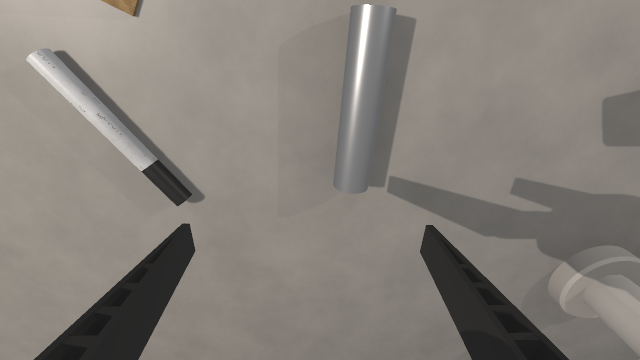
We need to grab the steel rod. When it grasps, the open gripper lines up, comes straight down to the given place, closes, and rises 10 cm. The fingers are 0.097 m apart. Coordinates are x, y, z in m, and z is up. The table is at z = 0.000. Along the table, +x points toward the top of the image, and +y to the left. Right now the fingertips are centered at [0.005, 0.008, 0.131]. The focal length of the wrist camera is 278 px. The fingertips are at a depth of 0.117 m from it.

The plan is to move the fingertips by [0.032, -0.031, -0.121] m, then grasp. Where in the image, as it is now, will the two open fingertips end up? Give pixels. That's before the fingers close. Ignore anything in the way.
[286, 103] and [412, 105]

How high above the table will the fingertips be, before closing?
0.010 m

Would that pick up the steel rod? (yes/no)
yes

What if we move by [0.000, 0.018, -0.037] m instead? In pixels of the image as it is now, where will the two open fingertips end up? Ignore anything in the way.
[184, 195] and [365, 197]

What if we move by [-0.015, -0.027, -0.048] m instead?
[275, 207] and [434, 208]
